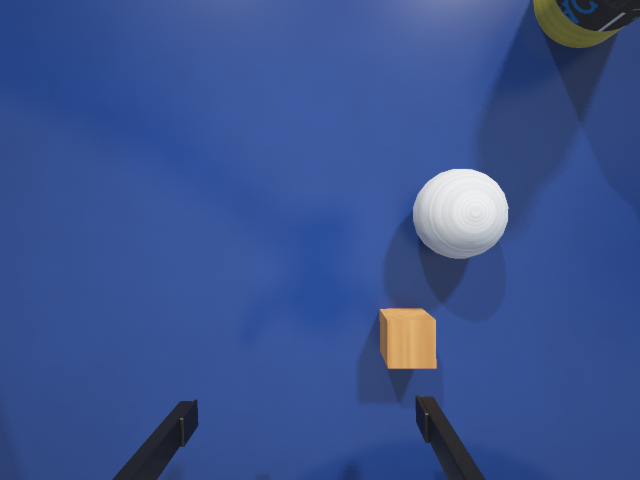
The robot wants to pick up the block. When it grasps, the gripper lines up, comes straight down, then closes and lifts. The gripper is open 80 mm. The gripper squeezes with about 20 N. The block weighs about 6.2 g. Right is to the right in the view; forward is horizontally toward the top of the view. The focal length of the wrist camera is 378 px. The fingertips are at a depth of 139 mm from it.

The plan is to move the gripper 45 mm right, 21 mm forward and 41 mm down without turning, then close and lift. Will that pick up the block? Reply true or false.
true

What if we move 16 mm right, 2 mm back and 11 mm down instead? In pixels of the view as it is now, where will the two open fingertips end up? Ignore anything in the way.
(247, 404) and (449, 400)

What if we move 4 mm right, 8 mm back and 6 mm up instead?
(202, 444) and (430, 440)
